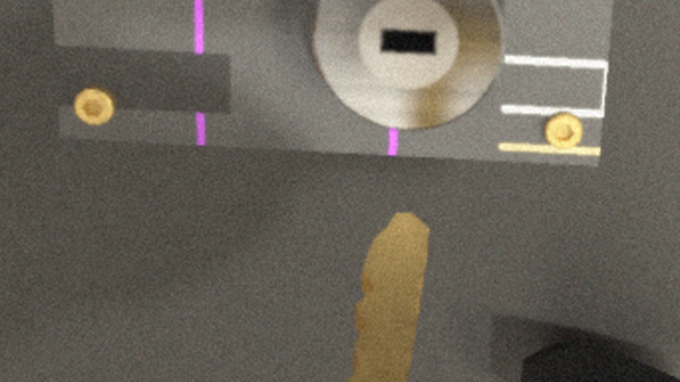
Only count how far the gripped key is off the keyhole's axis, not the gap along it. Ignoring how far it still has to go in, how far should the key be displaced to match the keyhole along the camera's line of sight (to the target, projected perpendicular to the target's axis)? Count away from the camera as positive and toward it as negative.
-16.9 mm
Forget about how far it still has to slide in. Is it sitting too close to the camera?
No
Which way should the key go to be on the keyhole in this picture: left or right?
left
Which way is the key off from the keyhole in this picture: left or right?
right
